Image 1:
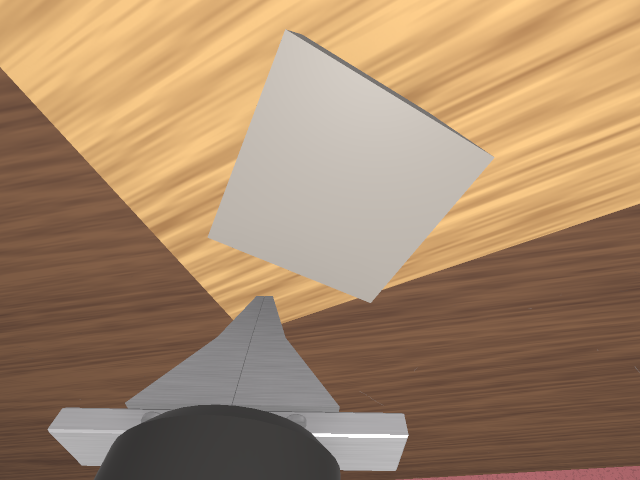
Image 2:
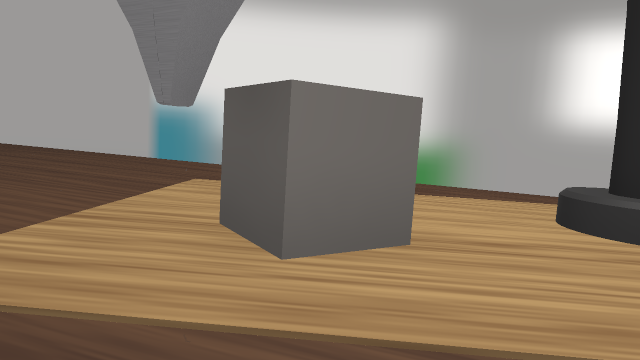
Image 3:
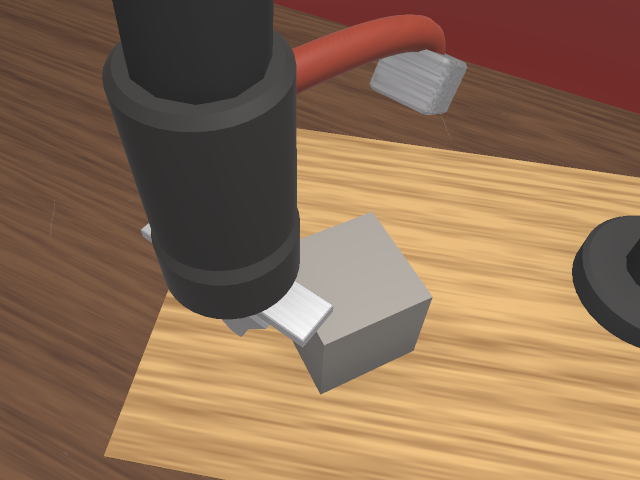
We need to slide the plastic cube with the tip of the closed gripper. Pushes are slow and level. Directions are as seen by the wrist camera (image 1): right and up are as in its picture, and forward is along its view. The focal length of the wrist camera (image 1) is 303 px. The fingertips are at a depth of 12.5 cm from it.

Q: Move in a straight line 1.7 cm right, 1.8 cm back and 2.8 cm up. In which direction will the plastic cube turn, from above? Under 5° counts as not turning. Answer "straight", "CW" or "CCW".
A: straight

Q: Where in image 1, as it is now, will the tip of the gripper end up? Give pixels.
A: (305, 236)

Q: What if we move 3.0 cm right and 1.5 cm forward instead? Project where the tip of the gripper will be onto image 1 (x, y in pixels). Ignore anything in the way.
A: (336, 297)

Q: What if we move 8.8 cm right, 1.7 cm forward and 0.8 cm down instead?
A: (459, 313)

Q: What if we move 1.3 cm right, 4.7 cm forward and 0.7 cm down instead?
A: (303, 299)

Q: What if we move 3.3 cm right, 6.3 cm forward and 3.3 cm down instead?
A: (338, 336)

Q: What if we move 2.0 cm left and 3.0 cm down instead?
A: (216, 375)
